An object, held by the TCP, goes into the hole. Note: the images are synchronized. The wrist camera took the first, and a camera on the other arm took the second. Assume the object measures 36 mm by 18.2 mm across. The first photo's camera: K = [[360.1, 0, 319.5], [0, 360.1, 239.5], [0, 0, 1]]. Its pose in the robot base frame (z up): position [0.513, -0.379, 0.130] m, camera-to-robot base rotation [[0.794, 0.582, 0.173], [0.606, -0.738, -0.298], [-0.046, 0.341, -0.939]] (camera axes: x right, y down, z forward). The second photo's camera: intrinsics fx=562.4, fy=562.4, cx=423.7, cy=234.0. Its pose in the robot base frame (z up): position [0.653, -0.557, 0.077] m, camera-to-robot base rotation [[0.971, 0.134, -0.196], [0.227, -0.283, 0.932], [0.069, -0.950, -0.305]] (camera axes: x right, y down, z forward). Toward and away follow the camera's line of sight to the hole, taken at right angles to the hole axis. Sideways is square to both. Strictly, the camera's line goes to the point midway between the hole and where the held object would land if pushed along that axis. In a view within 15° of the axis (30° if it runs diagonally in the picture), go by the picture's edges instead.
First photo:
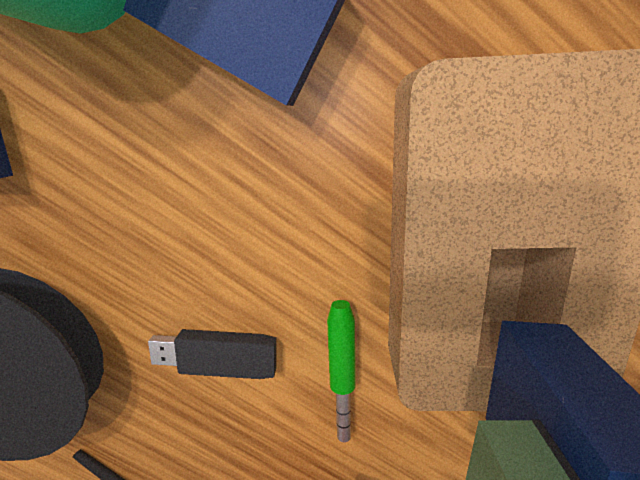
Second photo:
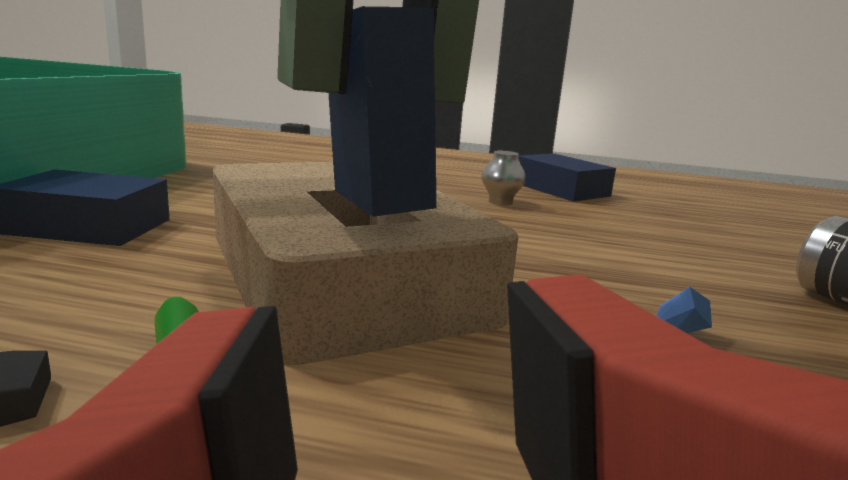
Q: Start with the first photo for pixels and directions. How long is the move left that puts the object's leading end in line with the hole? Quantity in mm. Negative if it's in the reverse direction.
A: -11.7

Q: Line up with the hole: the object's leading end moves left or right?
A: Right

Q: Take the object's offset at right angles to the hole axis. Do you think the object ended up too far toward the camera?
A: No

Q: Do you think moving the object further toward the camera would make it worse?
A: No

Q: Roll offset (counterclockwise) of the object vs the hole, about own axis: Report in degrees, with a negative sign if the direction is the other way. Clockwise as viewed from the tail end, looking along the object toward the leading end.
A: -2

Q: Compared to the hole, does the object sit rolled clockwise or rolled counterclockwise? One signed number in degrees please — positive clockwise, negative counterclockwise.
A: 2

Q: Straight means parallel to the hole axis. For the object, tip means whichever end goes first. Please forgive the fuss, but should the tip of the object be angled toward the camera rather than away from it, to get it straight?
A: Yes
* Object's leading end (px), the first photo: (523, 373)
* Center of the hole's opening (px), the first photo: (523, 310)
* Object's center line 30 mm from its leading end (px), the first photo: (577, 456)
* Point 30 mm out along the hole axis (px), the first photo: (585, 378)
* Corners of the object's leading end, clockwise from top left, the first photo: (501, 320), (566, 324), (544, 423), (485, 418)
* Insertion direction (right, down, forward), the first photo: [0.05, -0.34, 0.94]
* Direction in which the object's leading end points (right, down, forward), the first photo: [0.12, -0.29, 0.95]
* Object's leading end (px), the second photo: (382, 199)
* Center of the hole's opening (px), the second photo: (360, 205)
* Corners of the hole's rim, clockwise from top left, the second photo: (306, 191), (371, 188), (422, 221), (345, 226)
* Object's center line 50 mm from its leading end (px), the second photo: (373, 15)
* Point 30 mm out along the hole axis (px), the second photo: (363, 110)
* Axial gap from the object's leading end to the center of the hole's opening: 6.8 mm
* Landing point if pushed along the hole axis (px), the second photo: (381, 221)
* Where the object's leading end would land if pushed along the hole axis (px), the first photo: (513, 359)
